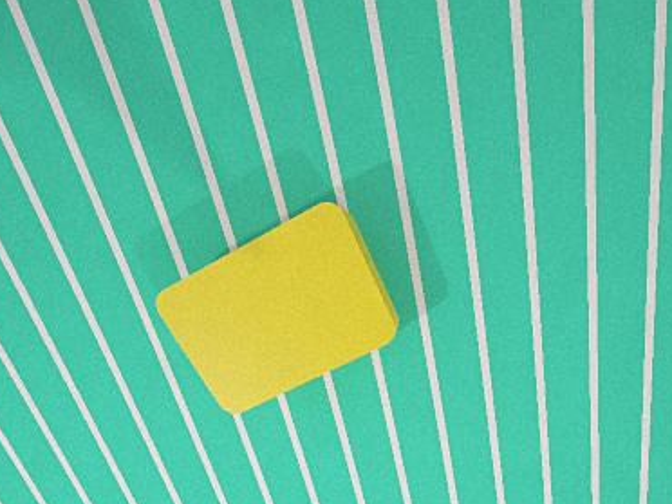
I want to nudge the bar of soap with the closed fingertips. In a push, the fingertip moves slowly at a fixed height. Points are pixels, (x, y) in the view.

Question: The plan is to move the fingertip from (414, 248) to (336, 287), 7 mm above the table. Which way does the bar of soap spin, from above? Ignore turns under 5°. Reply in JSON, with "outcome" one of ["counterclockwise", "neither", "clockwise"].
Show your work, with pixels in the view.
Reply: In the view, it goes mostly left.
The center of mass is at (285, 314). Projected to the push's height, it's at (289, 313).
The push's line passes through the center of mass.
Pushing left, through the center of mass, slides it with almost no turn.
Answer: {"outcome": "neither"}
